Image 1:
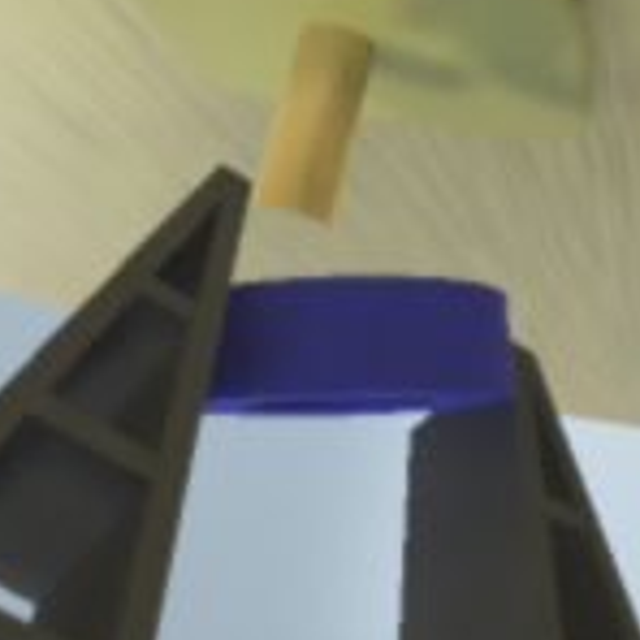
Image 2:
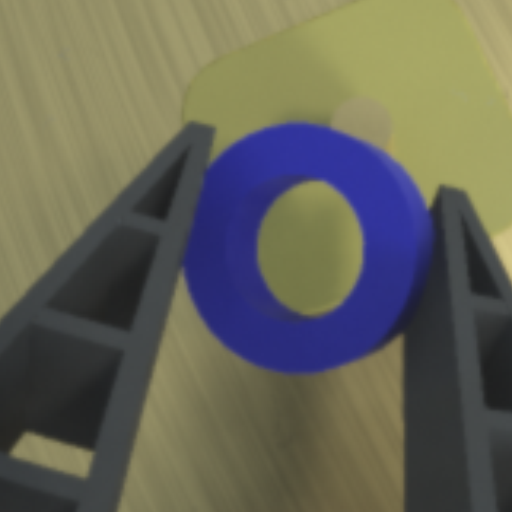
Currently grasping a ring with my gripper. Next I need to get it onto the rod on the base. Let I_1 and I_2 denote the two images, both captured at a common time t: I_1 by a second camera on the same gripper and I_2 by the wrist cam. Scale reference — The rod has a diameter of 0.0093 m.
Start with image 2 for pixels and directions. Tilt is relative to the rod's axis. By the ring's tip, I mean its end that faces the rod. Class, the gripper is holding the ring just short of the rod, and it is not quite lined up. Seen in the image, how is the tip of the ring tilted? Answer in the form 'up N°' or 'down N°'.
up 2°
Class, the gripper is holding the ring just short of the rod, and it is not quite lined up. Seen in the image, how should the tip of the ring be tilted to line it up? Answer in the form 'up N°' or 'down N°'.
down 2°
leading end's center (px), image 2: x=320, y=249
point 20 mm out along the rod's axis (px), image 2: x=353, y=99
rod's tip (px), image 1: x=289, y=220
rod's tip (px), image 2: x=361, y=126
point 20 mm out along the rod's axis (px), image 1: x=245, y=392
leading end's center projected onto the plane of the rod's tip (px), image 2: x=327, y=252
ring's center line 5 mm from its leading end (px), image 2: x=306, y=248
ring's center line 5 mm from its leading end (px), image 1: x=340, y=355
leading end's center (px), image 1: x=338, y=304
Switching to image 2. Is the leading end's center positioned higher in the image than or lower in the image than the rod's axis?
lower
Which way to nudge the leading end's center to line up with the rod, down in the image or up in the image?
up
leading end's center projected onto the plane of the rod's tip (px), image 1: x=364, y=198
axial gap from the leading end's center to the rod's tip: 10.8 mm
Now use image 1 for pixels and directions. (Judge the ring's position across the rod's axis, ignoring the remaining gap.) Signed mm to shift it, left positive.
7.0 mm
